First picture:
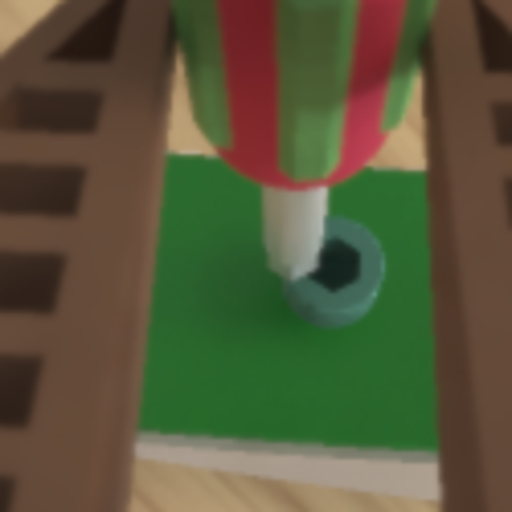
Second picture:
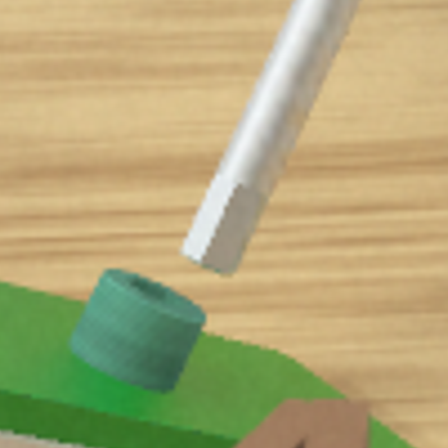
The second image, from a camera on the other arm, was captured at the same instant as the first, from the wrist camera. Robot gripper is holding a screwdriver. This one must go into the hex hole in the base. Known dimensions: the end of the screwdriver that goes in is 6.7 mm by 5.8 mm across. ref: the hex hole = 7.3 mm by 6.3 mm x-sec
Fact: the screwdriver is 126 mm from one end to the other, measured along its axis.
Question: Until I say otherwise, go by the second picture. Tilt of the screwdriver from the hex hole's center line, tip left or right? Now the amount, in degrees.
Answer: right, 1°
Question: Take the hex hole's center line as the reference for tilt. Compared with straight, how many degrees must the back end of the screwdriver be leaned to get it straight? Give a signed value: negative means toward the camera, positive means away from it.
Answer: -3°
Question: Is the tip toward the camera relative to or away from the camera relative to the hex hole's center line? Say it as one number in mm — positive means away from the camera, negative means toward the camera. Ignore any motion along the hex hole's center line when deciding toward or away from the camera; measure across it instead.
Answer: 3.8
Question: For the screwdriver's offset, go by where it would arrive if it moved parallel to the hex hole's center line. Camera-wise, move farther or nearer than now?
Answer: Nearer
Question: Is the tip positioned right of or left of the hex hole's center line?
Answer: right
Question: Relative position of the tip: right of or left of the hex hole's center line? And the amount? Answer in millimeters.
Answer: right, 3.7 mm
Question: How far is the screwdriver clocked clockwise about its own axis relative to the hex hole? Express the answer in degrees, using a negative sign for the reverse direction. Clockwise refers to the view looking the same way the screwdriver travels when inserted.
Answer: -2
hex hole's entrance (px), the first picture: (334, 264)
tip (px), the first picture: (292, 255)
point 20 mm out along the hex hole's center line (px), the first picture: (344, 223)
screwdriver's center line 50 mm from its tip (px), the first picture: (295, 156)
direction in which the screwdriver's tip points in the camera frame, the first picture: [0.01, 0.40, 0.92]
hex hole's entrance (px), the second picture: (156, 292)
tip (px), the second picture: (206, 265)
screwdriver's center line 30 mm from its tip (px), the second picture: (320, 16)
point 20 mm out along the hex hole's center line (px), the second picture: (234, 127)
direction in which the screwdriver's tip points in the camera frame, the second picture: [-0.42, 0.90, 0.08]
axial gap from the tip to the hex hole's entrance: 4.3 mm
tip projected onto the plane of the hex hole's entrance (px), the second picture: (189, 301)
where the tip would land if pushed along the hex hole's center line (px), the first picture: (291, 263)
